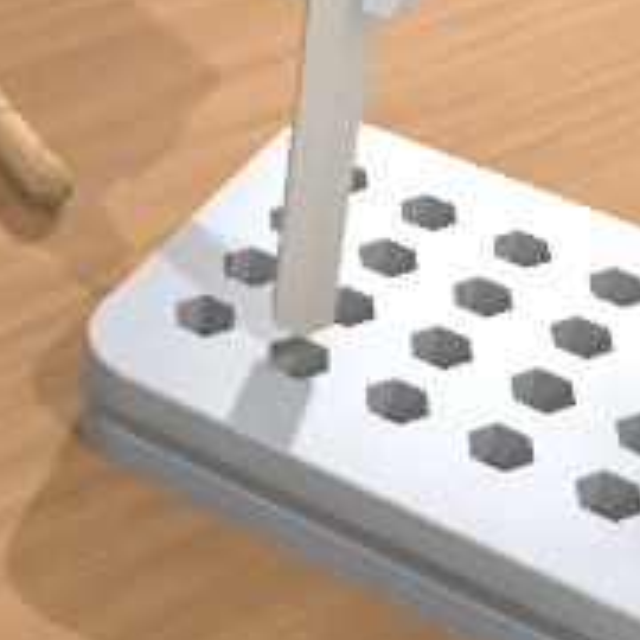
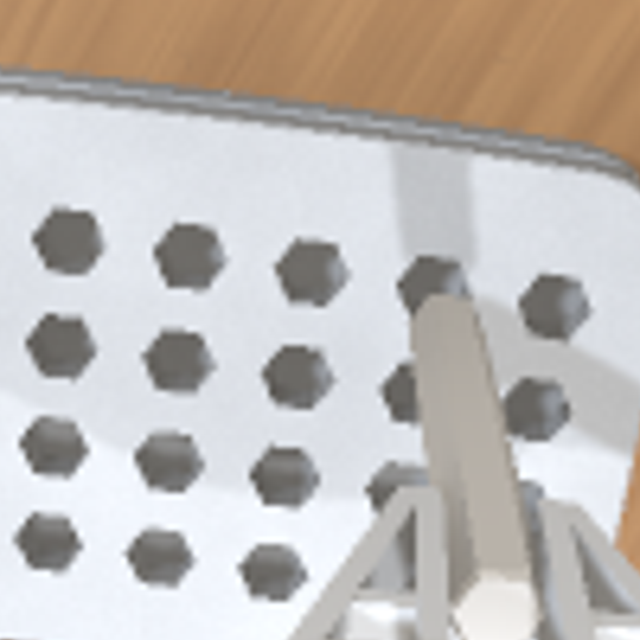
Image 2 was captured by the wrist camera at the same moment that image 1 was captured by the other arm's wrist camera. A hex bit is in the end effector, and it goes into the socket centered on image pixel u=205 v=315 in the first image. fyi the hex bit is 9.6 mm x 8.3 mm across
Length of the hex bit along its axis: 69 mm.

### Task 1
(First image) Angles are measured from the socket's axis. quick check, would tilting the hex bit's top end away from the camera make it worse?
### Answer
yes

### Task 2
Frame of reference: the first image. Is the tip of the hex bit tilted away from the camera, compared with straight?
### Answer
No

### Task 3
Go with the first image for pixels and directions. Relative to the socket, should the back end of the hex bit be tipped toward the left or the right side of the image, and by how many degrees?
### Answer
Toward the right side, 2 degrees

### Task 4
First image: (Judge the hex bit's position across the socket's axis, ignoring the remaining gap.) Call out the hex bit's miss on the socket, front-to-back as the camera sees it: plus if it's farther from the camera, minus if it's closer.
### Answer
-3 mm

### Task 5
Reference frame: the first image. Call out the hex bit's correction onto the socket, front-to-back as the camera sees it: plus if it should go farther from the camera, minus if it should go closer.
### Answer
+3 mm

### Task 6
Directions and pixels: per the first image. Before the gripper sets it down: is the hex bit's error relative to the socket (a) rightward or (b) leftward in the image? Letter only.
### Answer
a

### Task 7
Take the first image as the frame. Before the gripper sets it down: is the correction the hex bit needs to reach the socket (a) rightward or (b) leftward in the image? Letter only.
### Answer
b
